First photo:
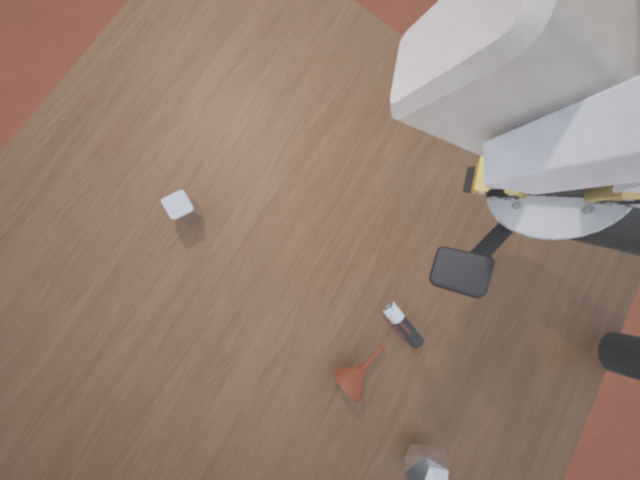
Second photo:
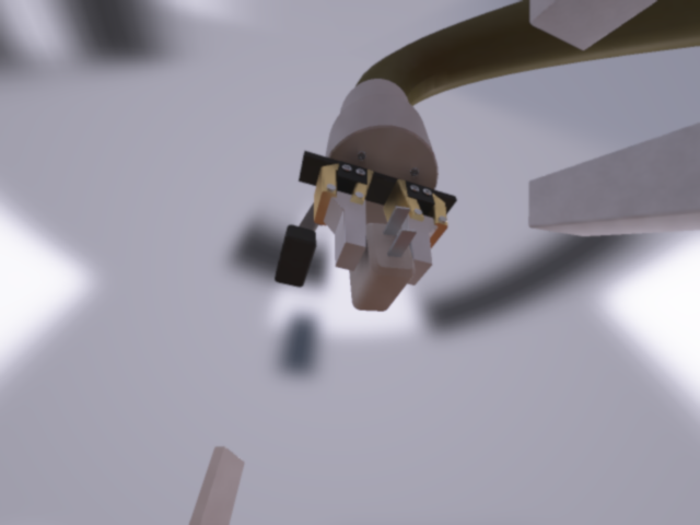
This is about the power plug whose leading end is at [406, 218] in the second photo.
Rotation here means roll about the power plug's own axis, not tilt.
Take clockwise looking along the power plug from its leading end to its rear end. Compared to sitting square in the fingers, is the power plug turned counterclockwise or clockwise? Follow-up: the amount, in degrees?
Counterclockwise, 8°
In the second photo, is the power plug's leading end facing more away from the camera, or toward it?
Toward
